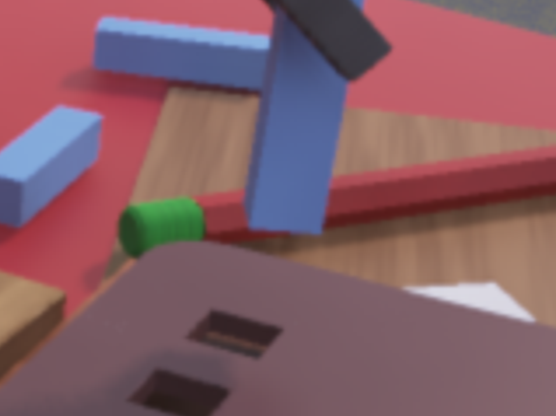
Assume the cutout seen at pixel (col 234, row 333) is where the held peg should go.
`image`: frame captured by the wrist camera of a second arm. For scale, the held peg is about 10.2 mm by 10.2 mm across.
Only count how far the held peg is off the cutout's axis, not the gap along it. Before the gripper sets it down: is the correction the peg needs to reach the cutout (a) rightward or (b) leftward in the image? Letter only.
b
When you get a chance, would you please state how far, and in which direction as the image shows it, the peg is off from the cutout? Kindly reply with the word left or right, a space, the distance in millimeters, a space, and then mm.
right 4 mm
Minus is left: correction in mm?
-4 mm
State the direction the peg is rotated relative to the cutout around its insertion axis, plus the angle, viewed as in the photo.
counterclockwise, 25°
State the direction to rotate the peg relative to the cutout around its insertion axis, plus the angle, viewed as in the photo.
clockwise, 25°
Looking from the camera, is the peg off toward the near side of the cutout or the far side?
Far side
